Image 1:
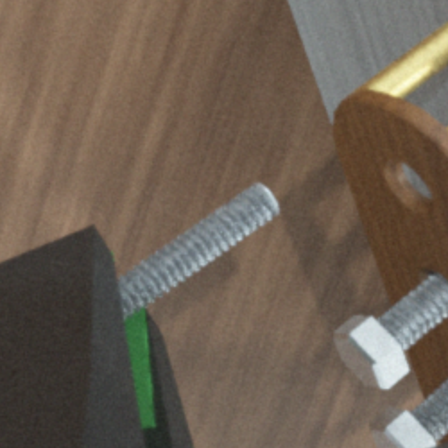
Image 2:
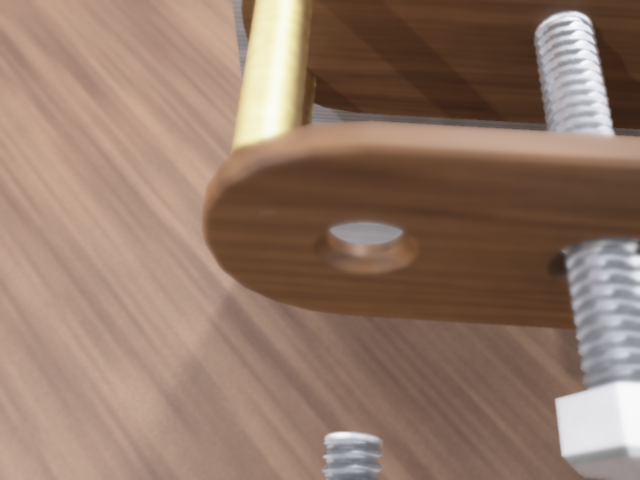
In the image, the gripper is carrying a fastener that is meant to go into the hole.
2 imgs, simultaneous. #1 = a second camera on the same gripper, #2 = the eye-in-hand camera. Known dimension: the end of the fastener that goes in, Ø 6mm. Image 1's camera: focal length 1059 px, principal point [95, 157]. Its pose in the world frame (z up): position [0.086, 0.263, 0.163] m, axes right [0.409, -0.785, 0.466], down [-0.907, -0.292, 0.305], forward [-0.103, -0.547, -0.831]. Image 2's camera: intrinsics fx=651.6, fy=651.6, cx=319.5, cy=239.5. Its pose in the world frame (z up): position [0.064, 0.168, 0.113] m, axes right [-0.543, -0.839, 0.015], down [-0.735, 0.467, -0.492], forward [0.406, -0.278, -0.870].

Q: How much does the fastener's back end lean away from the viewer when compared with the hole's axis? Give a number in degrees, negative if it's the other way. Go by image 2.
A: 2

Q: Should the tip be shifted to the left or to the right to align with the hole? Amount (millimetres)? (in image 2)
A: right, 0.5 mm

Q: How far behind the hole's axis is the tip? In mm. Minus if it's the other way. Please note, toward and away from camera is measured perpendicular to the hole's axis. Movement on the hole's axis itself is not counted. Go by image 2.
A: 16.9

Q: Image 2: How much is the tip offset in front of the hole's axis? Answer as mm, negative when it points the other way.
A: -16.9
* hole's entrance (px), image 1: [408, 187]
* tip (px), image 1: [267, 198]
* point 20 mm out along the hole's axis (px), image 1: [297, 273]
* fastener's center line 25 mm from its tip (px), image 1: [129, 294]
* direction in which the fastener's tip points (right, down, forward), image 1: [0.82, -0.53, 0.22]
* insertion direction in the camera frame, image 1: [0.80, -0.56, 0.24]
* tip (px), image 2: [354, 437]
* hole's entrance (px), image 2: [365, 249]
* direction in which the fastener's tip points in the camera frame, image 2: [0.08, -0.88, 0.46]
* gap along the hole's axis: 12.0 mm
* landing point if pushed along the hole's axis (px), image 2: [357, 324]
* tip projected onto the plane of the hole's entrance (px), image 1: [328, 152]

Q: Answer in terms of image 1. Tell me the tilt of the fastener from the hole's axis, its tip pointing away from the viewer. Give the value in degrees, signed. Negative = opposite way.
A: -1

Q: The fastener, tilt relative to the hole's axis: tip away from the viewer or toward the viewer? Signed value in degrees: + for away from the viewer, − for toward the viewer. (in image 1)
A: -1
